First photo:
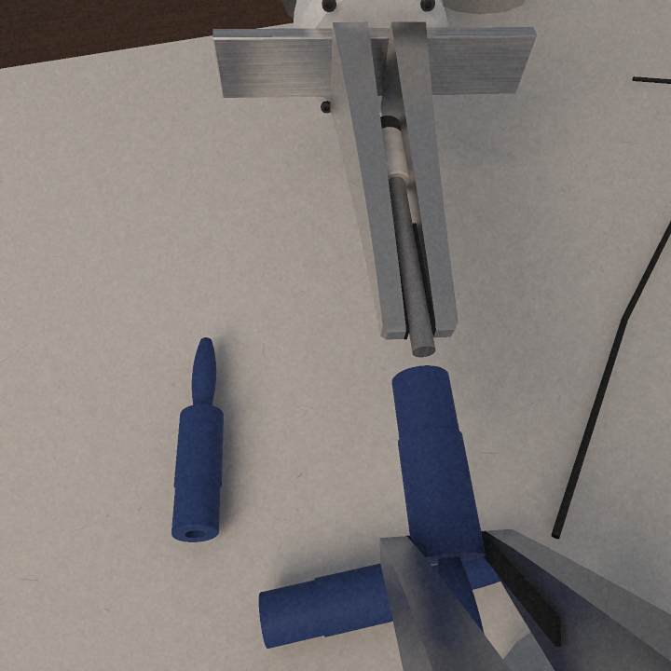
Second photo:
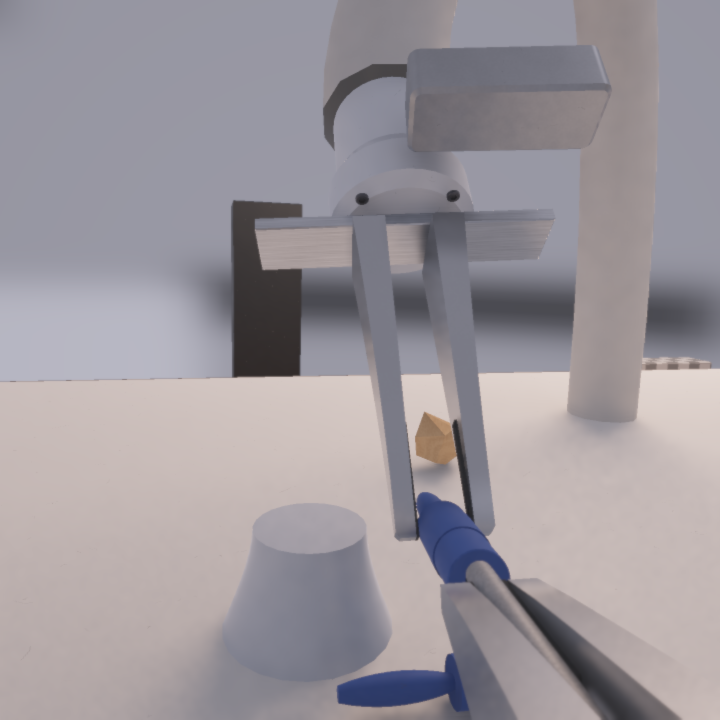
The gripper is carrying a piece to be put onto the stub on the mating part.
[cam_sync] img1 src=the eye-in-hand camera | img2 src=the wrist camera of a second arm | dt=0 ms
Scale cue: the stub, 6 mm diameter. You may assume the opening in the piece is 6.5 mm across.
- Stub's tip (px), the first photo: x=423, y=351
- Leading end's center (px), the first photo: x=419, y=377
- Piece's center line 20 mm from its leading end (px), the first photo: x=432, y=453
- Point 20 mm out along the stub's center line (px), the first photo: x=436, y=425
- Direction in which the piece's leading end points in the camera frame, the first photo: [-0.07, -0.86, 0.50]
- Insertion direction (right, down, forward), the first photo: [-0.07, -0.86, 0.50]
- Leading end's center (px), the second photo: x=479, y=581
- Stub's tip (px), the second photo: x=479, y=574
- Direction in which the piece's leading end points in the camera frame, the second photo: [0.05, 0.00, -1.00]
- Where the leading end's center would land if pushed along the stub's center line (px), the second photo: x=485, y=591
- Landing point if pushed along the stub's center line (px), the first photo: x=416, y=358
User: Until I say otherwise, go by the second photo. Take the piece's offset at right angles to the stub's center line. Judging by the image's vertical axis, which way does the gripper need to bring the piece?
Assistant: Up
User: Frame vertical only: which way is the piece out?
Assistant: Toward the bottom
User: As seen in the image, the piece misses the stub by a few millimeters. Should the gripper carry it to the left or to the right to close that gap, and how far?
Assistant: To the left, 1.4 mm
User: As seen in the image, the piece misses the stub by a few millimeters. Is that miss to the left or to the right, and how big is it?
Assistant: To the right, 1.4 mm
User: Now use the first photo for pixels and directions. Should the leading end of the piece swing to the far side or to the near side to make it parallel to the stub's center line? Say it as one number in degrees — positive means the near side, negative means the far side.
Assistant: 0
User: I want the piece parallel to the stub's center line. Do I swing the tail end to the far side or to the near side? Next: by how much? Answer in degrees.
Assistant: 0 degrees
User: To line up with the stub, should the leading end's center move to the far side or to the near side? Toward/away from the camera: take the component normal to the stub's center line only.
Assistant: Near side
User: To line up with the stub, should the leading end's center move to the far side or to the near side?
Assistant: Near side
